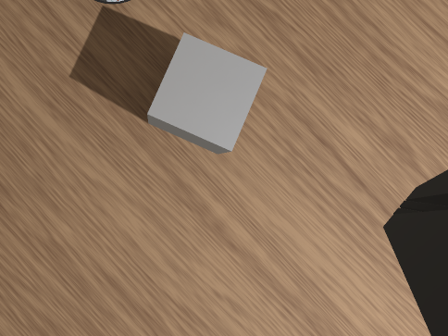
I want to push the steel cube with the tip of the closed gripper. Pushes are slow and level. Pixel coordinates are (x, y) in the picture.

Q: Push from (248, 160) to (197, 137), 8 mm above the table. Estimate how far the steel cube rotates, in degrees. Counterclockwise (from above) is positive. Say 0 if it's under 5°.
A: -22

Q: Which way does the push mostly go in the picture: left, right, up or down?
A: left
